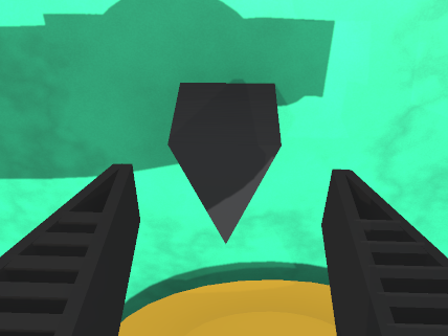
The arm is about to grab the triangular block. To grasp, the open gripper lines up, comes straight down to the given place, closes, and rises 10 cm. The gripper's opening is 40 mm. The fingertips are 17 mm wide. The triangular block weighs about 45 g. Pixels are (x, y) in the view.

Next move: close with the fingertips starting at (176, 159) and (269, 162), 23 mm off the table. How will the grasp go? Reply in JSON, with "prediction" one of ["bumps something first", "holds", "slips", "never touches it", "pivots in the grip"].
{"prediction": "holds"}
